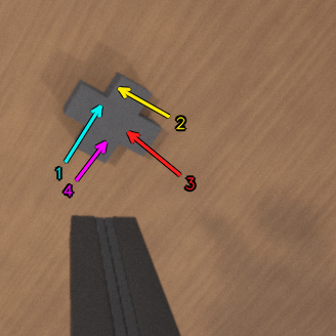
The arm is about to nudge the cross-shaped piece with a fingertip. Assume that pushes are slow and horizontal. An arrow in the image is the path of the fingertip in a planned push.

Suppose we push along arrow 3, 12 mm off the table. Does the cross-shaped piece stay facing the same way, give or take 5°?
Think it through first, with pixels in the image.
The push goes from (179, 174) to (129, 133).
In the image, it goes mostly left.
The center of mass is at (111, 117).
The push's line passes through the center of mass.
Pushing left, through the center of mass, slides it with almost no turn.
Answer: Yes
